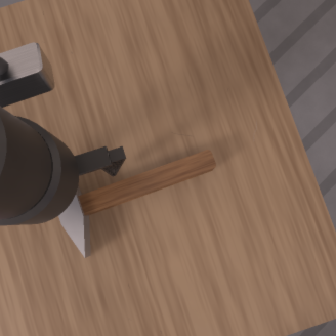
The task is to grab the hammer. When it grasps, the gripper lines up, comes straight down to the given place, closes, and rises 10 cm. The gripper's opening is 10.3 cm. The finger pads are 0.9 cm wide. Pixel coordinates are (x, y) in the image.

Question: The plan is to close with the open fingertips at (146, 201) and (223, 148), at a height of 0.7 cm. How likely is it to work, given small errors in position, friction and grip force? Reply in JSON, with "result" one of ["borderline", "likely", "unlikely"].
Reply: {"result": "unlikely"}
